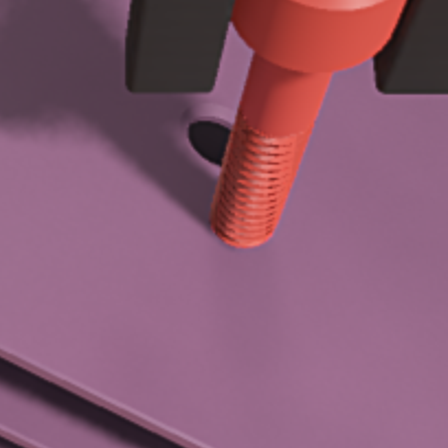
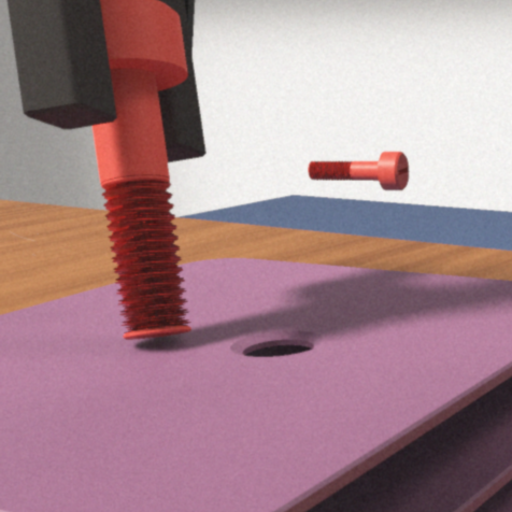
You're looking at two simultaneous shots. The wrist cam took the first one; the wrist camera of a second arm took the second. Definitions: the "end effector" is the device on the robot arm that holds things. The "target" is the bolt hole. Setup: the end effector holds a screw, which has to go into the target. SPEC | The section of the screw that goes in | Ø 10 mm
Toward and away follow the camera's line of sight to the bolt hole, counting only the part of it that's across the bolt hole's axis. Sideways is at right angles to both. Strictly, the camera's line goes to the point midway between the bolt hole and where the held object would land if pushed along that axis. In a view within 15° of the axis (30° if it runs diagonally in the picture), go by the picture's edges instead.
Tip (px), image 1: (242, 220)
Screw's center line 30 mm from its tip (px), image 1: (292, 62)
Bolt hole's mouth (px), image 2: (278, 343)
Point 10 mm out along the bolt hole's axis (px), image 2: (271, 277)
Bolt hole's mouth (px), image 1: (221, 137)

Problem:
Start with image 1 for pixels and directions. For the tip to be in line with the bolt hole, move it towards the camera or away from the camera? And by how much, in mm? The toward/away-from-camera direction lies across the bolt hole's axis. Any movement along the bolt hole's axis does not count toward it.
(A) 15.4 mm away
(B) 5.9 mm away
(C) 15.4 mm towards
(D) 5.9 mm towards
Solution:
A

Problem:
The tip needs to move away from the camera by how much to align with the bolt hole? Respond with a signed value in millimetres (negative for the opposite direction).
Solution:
15.4
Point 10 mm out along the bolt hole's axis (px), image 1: (252, 82)

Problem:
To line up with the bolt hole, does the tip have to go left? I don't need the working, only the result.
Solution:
Yes

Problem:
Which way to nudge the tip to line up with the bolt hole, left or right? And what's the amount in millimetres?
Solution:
Left, 9.0 mm
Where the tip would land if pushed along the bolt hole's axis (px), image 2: (159, 345)
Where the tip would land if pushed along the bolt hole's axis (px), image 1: (237, 227)
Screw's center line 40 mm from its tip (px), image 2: (119, 69)

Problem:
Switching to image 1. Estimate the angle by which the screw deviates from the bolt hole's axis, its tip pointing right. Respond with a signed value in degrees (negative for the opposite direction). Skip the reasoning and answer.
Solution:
10

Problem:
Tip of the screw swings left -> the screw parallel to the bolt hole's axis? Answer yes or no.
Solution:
Yes
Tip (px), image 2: (158, 335)

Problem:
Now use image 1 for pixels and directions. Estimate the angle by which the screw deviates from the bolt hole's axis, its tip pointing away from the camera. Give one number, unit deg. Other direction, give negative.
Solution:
15

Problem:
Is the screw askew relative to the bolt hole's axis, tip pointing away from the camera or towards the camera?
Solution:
Away
